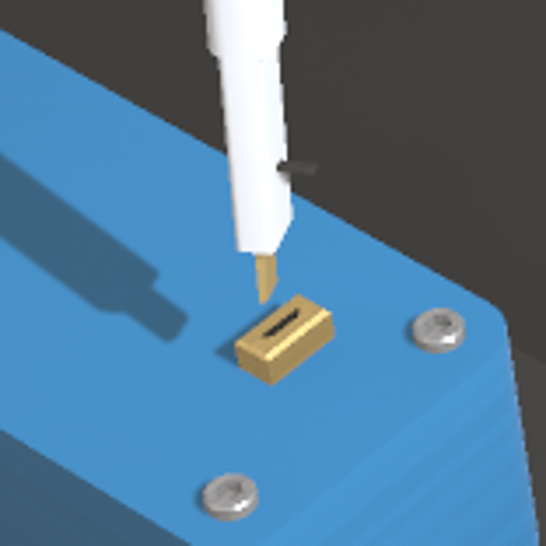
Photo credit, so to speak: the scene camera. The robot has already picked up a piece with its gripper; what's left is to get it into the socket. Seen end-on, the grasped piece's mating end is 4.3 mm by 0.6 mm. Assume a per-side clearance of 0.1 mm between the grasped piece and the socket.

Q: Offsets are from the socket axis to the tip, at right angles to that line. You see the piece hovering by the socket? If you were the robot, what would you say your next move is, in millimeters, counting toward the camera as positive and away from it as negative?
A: -4.6 mm
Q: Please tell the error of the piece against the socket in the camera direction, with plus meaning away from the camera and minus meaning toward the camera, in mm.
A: -4.6 mm
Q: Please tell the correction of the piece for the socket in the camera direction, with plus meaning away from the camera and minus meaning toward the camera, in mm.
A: +4.6 mm
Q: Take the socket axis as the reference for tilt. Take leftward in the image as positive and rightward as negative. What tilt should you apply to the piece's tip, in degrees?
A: -5°
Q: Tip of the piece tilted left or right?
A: Left
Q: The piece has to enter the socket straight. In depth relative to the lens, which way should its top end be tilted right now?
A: Toward the lens
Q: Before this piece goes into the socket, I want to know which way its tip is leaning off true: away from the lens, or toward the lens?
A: Toward the lens
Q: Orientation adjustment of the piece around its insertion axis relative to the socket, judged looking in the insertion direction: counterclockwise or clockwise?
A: clockwise
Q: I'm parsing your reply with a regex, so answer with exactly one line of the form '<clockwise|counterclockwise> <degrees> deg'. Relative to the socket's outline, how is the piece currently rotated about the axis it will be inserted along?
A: counterclockwise 30 deg
